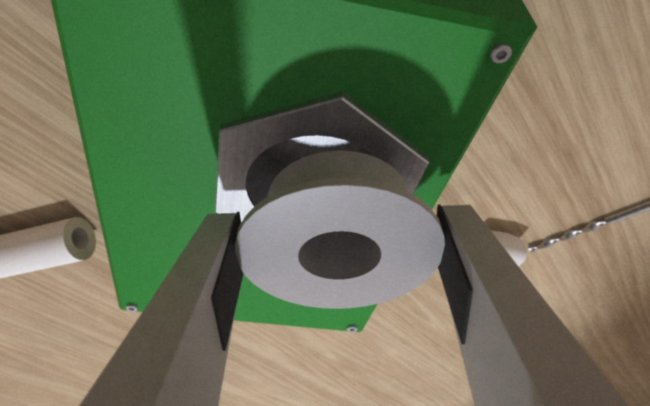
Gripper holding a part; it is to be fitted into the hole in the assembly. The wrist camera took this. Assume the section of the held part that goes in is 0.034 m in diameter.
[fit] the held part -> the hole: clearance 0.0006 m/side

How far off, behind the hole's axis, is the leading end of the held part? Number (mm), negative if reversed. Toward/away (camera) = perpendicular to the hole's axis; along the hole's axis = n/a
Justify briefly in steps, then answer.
Leading end at (337, 202), hole at (316, 189)
Gap along the axis ≈ 4.9 mm
Pushed straight in, it lands at (337, 187)
Its miss has a component of 1.4 px toward the viewer
Scale that way ≈ 2.72 px/mm
Offset = 1.4 / 2.72 = 0.5 mm
=> -0.5
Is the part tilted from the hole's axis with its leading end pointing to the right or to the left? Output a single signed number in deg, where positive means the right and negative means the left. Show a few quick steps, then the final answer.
Leading end at (337, 202)
10 mm back along its center line: (338, 235)
If it were straight, that would be at (338, 235)
The difference has a component of 0.2 px to the right
At about 4.36 px/mm, that's 0.2 / 4.36 = 0.0 mm
Its back end leans asin(0.0 / 10) = 0° that way
=> 0
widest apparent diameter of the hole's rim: 141 px
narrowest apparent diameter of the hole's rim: 96 px
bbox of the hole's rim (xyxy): [245, 136, 386, 232]
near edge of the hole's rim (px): (314, 135)
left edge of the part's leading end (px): (268, 203)
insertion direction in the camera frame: [0.00, -0.75, 0.66]
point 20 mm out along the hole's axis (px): (315, 254)
